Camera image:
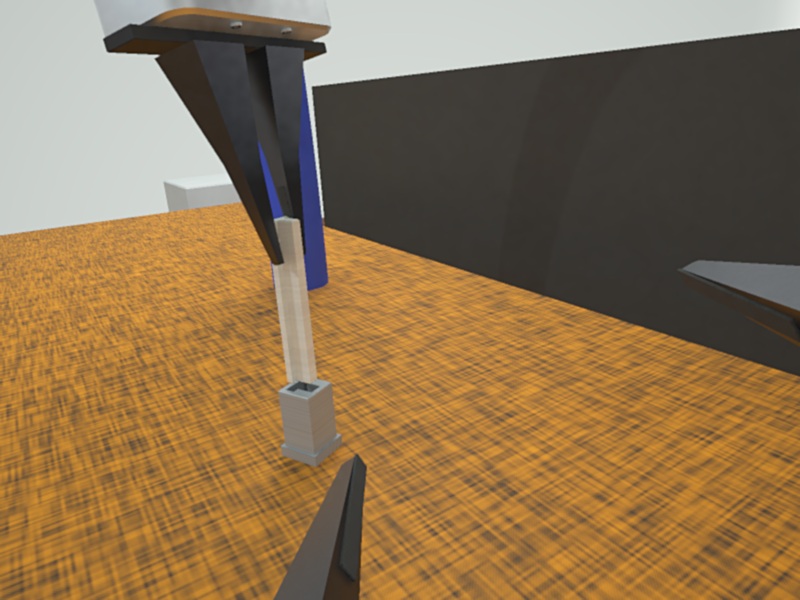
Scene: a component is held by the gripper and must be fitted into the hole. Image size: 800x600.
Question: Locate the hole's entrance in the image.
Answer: (305, 386)
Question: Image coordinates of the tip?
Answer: (304, 380)
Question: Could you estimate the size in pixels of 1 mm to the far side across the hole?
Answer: 0.8
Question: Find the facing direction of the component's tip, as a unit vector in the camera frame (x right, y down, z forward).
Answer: [0.05, 0.94, 0.32]
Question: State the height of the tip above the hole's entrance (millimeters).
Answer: 3 mm
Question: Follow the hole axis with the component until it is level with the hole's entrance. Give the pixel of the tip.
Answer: (305, 385)
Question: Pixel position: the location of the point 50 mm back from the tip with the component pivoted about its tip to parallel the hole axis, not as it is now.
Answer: (295, 298)
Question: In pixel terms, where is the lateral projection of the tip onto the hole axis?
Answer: (304, 381)
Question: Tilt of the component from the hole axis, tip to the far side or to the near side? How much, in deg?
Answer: 0 deg
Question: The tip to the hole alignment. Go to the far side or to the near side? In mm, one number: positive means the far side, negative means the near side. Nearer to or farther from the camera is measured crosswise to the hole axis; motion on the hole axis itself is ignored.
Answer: -1
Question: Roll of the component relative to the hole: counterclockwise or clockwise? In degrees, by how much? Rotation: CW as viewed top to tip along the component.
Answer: 0 deg
